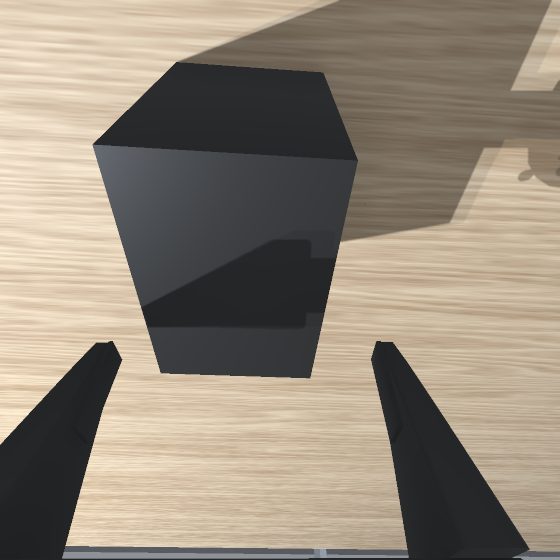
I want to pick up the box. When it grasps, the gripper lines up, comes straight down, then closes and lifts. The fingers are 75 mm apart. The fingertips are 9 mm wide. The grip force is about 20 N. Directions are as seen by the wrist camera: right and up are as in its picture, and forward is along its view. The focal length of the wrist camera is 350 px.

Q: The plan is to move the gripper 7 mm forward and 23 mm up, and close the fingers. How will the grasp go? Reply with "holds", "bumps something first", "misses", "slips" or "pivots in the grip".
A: holds

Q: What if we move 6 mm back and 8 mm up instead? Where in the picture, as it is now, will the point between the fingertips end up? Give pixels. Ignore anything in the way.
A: (243, 325)

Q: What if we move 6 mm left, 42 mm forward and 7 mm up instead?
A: (240, 312)
